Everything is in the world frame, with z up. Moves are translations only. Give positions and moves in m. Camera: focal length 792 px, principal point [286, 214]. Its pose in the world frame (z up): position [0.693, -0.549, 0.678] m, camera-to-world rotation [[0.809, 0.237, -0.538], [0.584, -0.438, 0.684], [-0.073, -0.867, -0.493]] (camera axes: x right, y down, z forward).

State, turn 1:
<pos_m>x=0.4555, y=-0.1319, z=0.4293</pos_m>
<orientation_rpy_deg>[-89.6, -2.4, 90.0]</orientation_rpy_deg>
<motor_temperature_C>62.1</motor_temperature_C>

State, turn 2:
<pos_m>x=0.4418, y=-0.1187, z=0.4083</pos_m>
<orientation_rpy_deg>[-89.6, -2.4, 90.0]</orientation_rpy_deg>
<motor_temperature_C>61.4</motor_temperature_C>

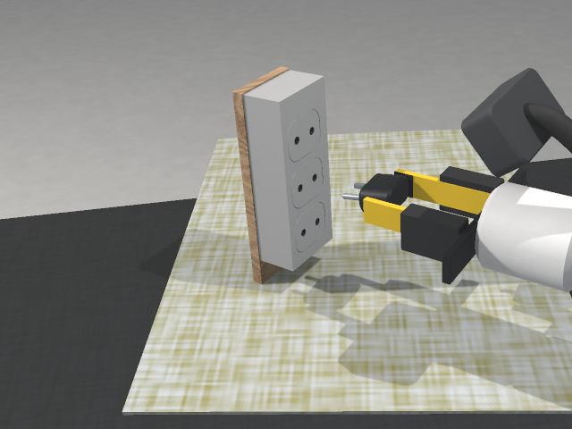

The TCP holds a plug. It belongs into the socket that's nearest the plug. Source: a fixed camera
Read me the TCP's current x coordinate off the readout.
0.4418
